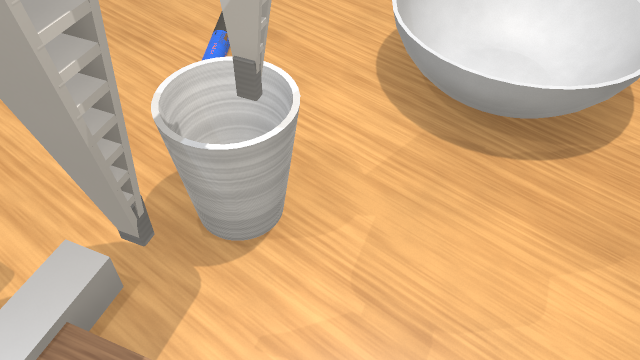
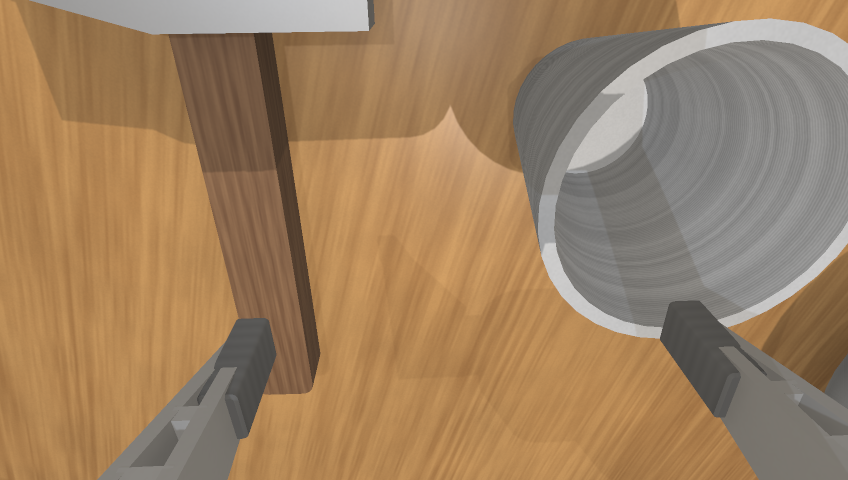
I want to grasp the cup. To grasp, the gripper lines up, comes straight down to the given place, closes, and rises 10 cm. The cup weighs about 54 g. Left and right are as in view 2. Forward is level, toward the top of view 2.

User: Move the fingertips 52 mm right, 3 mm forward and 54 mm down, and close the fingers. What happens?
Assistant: It's held firmly, and lifts cleanly.

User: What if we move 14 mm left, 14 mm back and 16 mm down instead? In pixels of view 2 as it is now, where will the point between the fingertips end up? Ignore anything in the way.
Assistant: [402, 333]

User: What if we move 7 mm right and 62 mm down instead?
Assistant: [467, 202]

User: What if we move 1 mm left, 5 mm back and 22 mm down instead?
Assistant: [453, 286]

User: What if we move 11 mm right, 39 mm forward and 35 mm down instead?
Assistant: [507, 95]

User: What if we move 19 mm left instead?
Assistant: [373, 330]

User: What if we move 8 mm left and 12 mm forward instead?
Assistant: [430, 280]

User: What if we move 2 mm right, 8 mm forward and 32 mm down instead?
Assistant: [464, 221]
